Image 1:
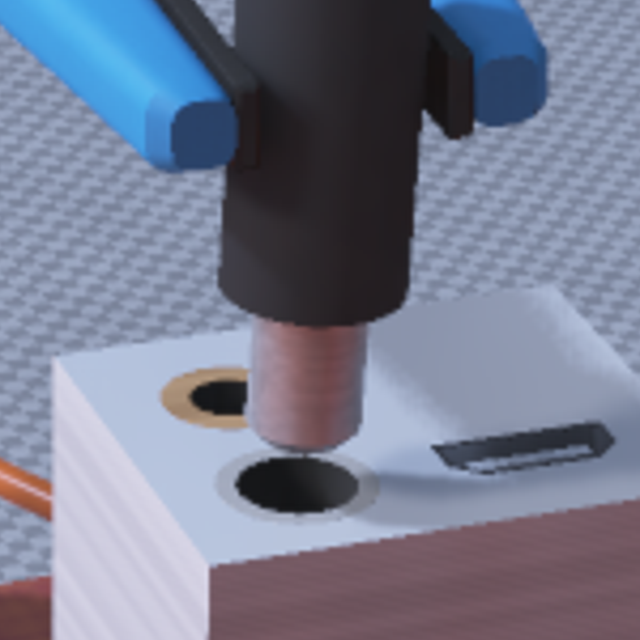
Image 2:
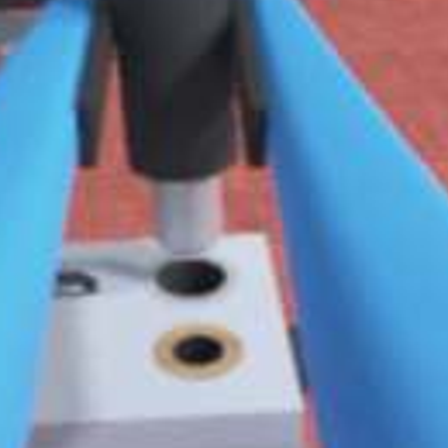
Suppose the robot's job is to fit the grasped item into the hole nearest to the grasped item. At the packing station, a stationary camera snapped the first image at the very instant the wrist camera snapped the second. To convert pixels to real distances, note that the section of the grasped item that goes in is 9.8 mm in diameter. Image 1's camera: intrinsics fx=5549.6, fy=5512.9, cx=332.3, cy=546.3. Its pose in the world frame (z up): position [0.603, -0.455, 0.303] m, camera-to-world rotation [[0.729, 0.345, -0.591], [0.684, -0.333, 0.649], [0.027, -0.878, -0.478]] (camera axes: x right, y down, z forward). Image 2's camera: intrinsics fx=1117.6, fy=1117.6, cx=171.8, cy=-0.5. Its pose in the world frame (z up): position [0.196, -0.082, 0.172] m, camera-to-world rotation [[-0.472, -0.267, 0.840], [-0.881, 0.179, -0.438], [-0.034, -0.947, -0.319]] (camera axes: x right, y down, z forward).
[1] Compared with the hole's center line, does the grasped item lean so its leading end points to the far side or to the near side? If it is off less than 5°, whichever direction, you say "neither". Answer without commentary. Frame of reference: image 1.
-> neither
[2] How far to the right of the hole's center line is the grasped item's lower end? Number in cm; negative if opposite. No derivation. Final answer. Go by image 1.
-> 0.0
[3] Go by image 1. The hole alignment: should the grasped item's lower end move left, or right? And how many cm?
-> 0.0 cm
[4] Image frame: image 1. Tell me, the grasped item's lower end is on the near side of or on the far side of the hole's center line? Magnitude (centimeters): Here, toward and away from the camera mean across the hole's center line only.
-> 0.1 cm to the near side
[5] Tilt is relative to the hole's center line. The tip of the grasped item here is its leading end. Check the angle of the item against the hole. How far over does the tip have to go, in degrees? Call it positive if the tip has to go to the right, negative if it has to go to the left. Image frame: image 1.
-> +2.2°
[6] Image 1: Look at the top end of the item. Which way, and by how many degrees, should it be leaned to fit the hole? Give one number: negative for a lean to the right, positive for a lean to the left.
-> +2.2°
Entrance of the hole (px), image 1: (297, 485)
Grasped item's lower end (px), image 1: (302, 436)
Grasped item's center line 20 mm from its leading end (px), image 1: (317, 221)
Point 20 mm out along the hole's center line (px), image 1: (303, 274)
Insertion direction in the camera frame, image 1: [-0.03, 0.88, 0.48]
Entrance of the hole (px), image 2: (191, 277)
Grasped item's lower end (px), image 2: (189, 242)
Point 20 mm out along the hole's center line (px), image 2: (187, 153)
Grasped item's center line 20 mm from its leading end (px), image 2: (179, 117)
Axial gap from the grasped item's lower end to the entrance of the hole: 0.5 cm
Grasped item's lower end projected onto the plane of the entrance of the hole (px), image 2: (191, 273)
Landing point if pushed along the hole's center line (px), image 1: (300, 490)
